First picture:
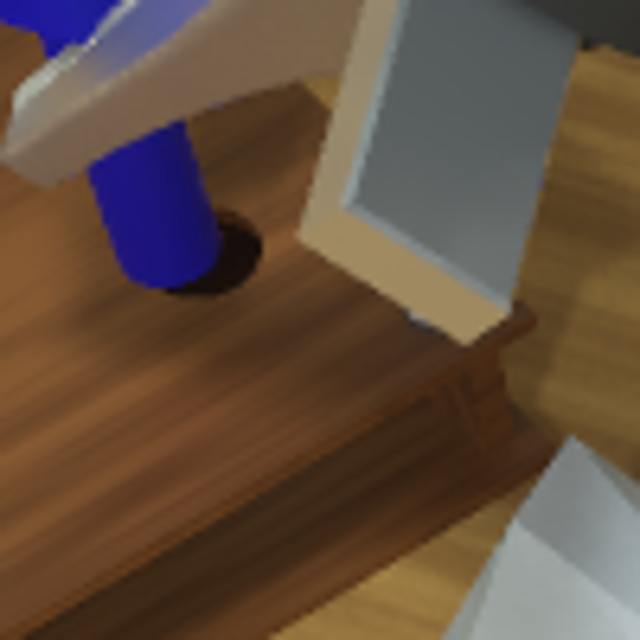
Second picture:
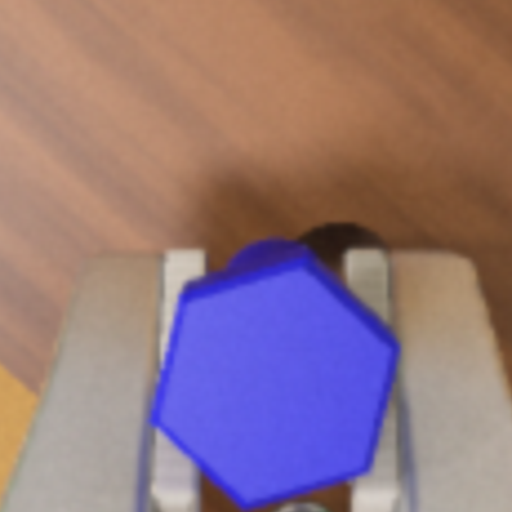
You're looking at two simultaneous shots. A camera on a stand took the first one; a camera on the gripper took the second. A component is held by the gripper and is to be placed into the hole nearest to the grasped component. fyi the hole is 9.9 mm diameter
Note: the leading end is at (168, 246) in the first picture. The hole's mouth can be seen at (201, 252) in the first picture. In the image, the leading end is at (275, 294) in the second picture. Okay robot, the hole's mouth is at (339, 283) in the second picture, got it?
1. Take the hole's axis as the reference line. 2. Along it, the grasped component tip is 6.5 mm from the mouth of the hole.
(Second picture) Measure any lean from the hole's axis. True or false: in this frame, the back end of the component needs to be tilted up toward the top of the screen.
False

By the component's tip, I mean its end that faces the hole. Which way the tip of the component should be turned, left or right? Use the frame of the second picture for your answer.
It should be turned to the left.

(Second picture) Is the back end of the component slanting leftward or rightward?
It slants leftward.

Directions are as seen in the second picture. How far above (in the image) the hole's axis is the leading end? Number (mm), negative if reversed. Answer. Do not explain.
0.3
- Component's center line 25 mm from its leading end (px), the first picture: (96, 32)
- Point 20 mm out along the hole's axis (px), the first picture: (159, 78)
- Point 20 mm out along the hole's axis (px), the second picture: (365, 331)
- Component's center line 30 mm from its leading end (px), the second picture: (275, 361)
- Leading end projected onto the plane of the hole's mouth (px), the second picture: (271, 280)
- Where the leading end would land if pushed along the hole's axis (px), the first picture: (182, 301)
